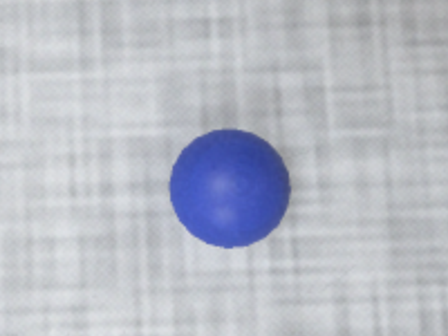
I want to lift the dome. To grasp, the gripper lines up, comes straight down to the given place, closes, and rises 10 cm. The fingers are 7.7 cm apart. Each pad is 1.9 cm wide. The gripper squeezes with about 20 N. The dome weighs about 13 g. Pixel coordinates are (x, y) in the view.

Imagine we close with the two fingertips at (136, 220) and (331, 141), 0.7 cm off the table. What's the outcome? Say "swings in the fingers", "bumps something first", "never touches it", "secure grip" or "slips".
secure grip
